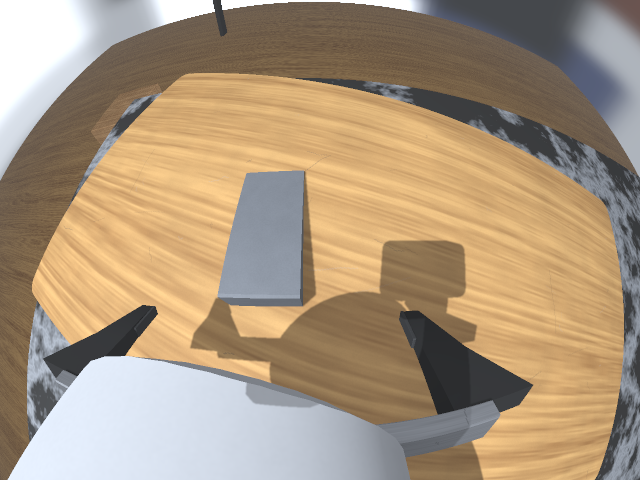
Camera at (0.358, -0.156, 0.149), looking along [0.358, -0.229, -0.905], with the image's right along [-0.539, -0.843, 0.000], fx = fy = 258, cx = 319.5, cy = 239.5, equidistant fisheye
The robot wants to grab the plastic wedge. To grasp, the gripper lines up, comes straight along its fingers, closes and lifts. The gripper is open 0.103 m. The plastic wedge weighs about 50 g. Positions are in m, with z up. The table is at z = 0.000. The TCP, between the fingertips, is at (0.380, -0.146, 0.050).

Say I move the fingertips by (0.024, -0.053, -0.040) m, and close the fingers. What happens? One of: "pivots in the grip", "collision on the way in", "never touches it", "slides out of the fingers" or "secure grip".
collision on the way in

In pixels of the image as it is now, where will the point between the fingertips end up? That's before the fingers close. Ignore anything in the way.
(340, 245)
